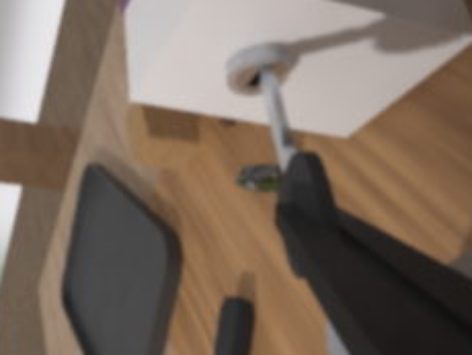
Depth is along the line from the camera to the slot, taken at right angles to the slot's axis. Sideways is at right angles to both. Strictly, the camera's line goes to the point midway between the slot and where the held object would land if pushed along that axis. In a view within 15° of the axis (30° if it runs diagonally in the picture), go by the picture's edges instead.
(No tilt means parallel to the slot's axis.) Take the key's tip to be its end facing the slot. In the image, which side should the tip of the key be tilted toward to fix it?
Right

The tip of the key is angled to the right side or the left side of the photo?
It is angled to the left side.

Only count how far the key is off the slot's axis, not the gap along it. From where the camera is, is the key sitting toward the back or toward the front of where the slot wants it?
front

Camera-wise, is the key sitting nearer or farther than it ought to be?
nearer

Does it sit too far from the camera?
No.

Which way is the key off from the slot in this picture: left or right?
right

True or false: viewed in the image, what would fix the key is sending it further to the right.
False

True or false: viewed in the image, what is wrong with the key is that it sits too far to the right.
True

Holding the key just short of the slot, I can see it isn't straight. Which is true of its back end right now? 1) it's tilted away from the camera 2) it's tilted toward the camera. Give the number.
2

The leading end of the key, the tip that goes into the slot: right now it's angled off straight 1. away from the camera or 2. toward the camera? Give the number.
1
